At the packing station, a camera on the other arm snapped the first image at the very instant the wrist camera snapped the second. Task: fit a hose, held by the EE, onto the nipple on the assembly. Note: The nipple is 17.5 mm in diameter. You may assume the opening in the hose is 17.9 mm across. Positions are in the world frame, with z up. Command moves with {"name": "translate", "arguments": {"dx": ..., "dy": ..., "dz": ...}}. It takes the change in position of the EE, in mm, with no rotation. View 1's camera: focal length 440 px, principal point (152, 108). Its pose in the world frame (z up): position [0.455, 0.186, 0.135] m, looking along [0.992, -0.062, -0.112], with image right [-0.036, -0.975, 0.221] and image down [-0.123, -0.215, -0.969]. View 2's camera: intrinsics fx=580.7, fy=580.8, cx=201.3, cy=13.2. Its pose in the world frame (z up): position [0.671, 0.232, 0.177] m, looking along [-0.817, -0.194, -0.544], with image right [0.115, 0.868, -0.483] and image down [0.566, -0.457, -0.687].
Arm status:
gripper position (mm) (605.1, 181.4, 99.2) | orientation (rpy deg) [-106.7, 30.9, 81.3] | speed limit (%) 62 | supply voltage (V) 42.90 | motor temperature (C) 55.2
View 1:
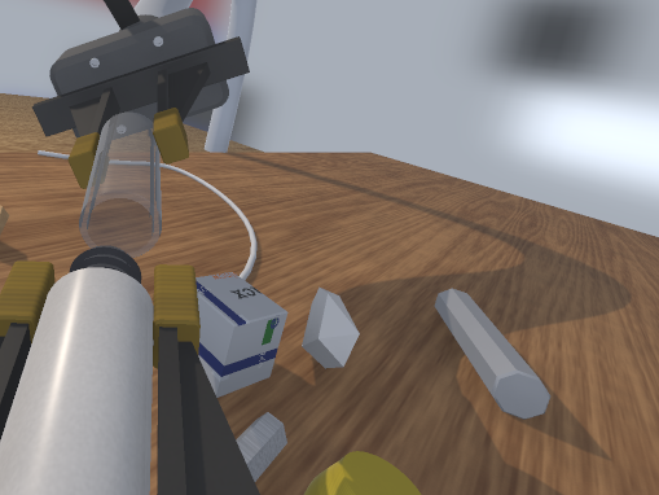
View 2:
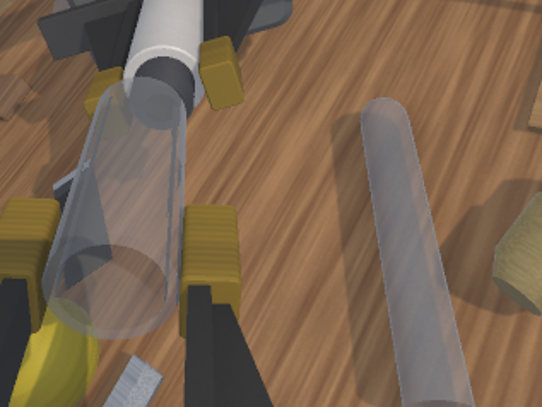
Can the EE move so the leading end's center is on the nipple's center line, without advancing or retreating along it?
{"name": "translate", "arguments": {"dx": 1.3, "dy": 1.4, "dz": -5.1}}
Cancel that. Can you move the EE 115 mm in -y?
{"name": "translate", "arguments": {"dx": 0.0, "dy": -115.0, "dz": 0.0}}
